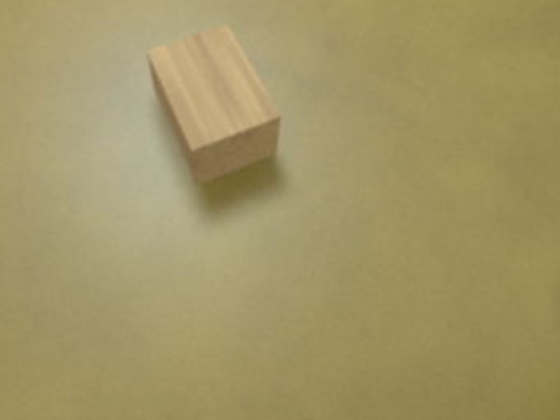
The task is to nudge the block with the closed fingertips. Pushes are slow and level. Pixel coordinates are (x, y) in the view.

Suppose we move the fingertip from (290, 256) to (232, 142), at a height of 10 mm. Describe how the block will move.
It slides along with almost no turn.
